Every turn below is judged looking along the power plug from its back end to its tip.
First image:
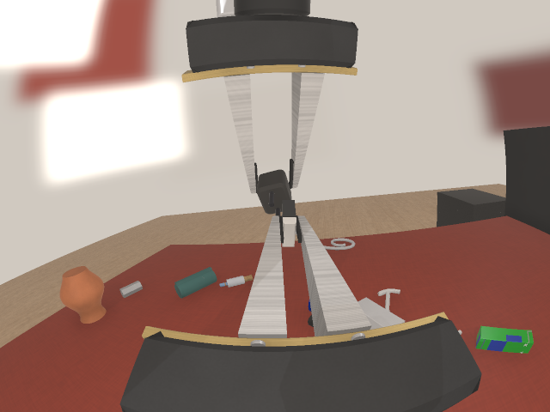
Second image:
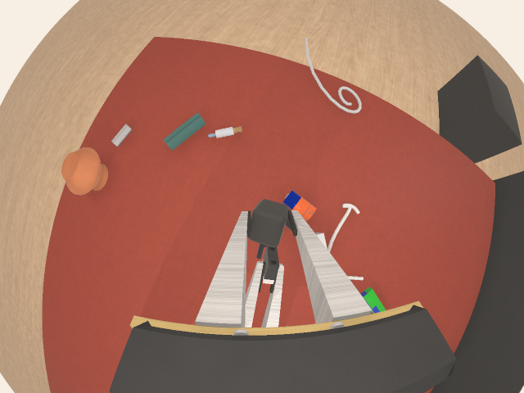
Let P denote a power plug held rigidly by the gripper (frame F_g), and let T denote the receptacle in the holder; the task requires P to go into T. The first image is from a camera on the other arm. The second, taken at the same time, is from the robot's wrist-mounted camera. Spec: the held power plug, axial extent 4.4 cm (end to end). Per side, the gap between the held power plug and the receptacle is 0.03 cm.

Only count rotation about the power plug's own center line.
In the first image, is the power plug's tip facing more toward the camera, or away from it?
toward
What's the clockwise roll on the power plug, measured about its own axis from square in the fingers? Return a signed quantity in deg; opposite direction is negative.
16
